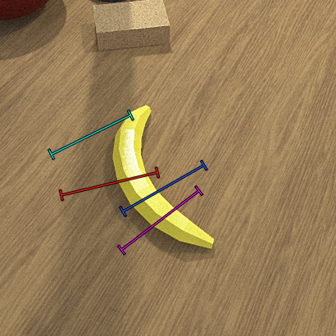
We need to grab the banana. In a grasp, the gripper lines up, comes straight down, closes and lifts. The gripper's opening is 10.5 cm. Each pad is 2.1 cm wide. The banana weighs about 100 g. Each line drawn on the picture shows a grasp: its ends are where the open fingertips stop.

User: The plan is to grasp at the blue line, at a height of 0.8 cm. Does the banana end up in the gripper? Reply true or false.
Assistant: true
